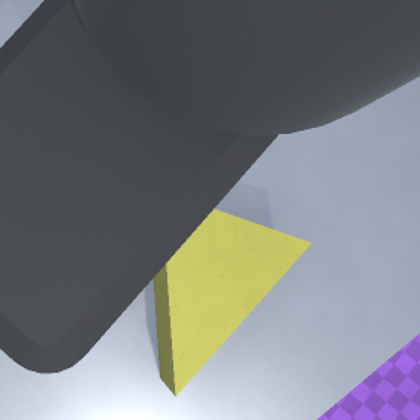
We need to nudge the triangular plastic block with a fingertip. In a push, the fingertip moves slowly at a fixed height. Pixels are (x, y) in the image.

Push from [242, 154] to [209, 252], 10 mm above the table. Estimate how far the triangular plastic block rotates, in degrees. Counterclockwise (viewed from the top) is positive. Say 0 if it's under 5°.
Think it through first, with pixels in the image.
In the image, it goes mostly down.
The center of mass is at [204, 275].
The push's line passes through the center of mass.
Pushing down, through the center of mass, slides it with almost no turn.
Answer: 0
